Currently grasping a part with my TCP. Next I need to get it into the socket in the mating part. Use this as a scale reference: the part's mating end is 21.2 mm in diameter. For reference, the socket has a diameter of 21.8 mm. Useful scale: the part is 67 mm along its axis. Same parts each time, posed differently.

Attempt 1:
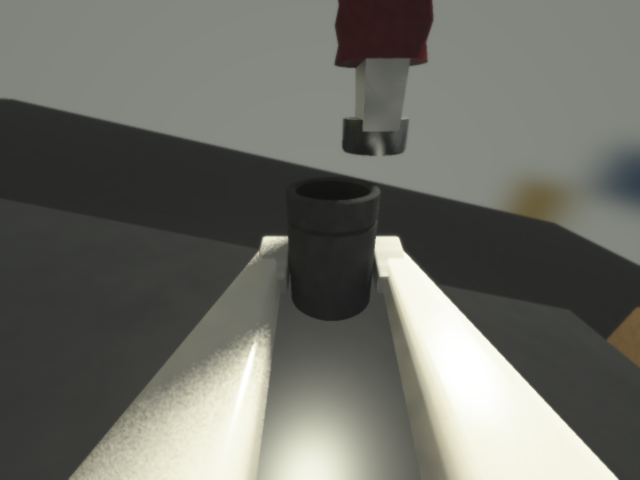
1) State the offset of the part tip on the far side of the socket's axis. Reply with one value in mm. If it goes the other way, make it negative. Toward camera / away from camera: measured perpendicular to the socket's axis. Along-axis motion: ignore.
20.0
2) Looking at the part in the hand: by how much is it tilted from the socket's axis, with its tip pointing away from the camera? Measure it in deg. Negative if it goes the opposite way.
0.5
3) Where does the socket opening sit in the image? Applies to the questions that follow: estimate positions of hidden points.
[332, 187]
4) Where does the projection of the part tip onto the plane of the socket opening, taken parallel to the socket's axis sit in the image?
[371, 173]
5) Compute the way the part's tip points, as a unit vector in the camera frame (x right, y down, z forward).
[0.01, 0.89, 0.45]

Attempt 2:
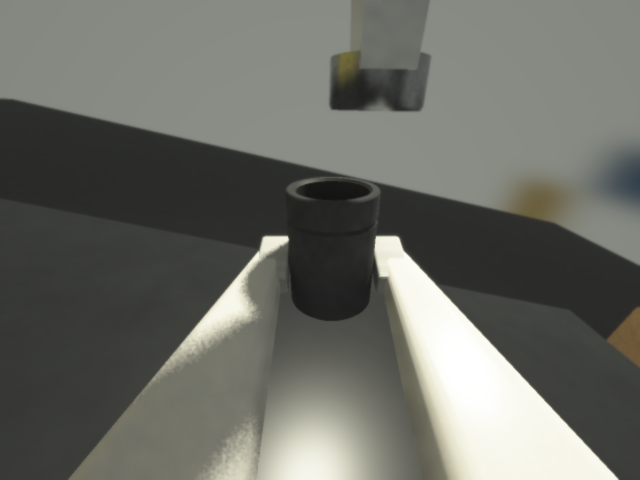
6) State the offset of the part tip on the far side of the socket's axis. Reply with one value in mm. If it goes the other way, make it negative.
-7.8
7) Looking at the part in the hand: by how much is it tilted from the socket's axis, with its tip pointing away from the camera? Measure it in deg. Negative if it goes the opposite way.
-0.9
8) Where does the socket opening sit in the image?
[332, 187]
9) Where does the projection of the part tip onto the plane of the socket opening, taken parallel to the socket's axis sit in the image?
[367, 196]
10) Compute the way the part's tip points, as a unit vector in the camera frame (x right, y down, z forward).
[-0.02, 0.90, 0.43]

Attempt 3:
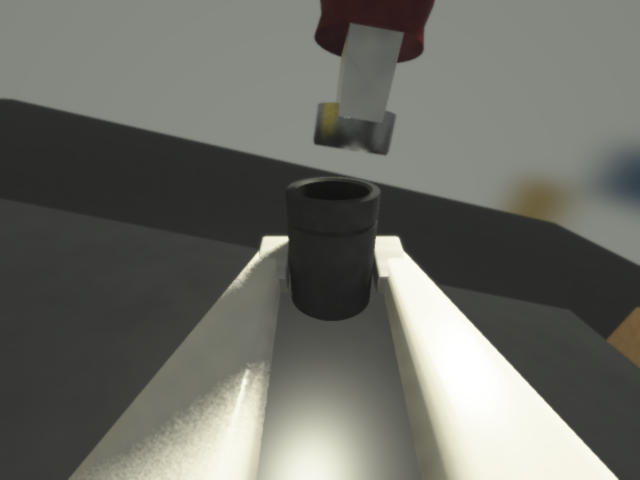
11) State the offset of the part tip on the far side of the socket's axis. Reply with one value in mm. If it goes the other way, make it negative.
1.7
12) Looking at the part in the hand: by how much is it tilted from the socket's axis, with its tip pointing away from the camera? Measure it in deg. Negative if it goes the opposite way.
-7.9
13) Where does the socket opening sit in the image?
[332, 187]
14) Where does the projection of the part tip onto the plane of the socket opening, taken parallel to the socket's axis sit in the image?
[348, 186]
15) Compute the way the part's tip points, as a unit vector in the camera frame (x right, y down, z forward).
[-0.14, 0.94, 0.32]

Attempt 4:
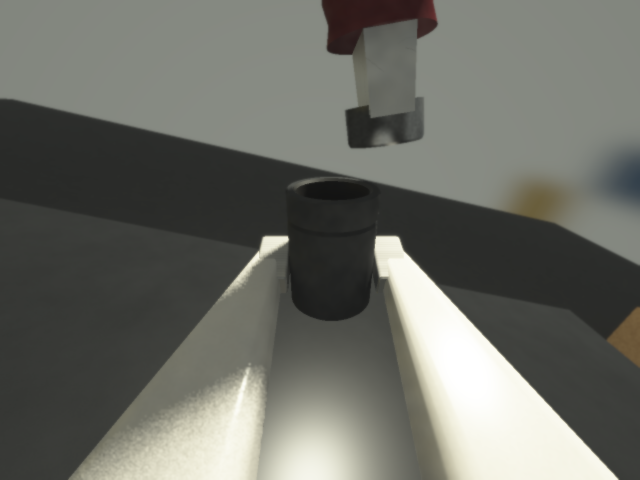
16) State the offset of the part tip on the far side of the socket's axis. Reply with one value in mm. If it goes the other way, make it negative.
6.4
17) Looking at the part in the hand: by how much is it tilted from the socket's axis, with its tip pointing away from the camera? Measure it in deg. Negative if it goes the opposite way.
-2.7
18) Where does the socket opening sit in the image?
[332, 187]
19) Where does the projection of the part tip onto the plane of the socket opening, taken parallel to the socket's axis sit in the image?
[381, 183]
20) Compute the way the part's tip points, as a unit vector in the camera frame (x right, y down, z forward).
[0.15, 0.91, 0.38]

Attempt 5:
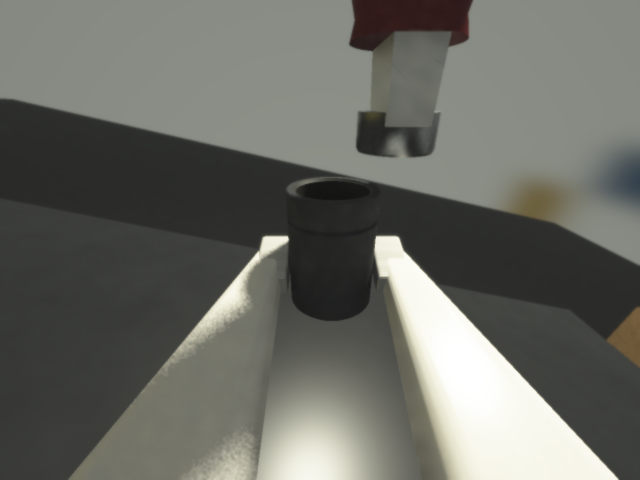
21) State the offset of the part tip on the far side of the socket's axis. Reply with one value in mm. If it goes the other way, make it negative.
3.5
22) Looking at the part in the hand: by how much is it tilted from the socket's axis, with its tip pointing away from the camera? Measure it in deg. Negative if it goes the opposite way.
0.0
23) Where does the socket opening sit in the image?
[332, 187]
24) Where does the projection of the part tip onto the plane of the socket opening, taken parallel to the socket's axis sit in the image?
[389, 186]
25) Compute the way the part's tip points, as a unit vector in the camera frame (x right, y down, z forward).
[0.00, 0.90, 0.44]
